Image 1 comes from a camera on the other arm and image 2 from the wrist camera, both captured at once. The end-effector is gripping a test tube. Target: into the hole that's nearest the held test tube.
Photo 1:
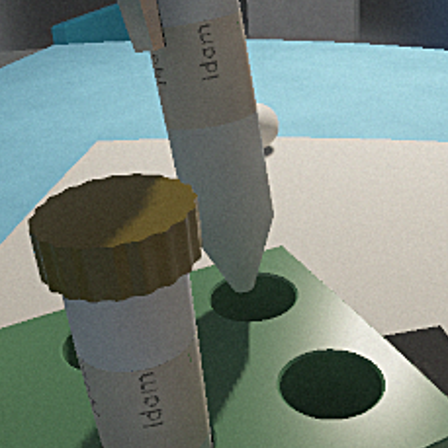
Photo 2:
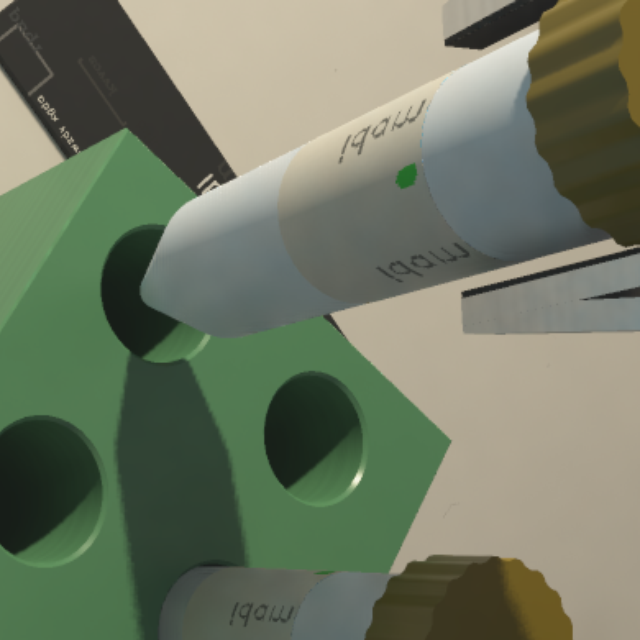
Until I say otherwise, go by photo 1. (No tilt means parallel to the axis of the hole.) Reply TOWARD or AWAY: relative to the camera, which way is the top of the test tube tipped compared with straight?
AWAY
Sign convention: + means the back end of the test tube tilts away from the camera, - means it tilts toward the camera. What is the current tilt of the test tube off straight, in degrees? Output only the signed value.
+3
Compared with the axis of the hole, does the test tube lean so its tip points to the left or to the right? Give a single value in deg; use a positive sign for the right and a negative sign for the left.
6
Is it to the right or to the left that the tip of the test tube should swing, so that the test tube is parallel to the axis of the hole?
Left
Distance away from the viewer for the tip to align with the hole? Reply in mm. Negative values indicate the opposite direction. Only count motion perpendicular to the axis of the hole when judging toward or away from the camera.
-1.4
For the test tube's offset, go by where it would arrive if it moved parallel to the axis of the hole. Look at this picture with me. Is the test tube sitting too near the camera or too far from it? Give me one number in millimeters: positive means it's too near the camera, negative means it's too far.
-1.4 mm
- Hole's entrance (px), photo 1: (252, 295)
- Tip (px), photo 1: (243, 287)
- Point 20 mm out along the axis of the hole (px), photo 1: (248, 231)
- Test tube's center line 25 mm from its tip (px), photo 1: (227, 204)
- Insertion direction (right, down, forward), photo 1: [0.06, 0.81, 0.59]
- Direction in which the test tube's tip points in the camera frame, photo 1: [0.16, 0.83, 0.54]
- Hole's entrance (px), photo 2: (160, 295)
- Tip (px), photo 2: (154, 291)
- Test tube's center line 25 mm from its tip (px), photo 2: (242, 259)
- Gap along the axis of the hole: 2.0 mm
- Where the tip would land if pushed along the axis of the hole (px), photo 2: (147, 293)
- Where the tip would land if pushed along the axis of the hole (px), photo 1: (244, 293)
